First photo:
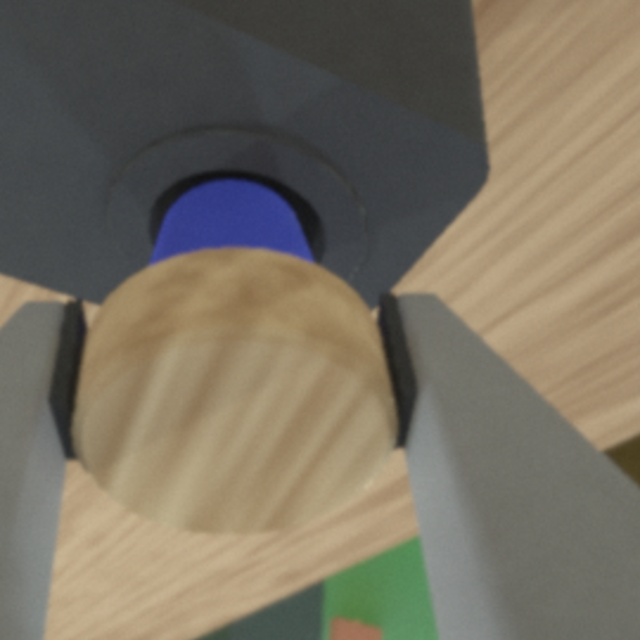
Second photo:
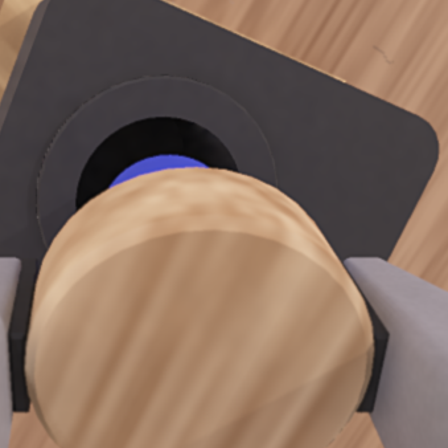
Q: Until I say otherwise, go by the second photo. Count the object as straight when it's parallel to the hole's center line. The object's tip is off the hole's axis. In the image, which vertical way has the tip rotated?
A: Up

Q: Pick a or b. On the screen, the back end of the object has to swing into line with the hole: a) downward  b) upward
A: b

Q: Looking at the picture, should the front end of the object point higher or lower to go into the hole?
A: lower

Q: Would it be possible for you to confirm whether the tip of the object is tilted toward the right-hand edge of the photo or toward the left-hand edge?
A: It is tilted toward the right-hand edge.

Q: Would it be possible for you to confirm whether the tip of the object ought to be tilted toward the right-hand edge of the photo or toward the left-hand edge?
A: It ought to be tilted toward the left-hand edge.

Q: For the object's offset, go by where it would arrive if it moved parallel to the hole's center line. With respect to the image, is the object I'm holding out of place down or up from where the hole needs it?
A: down

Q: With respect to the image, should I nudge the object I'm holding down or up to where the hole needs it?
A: up
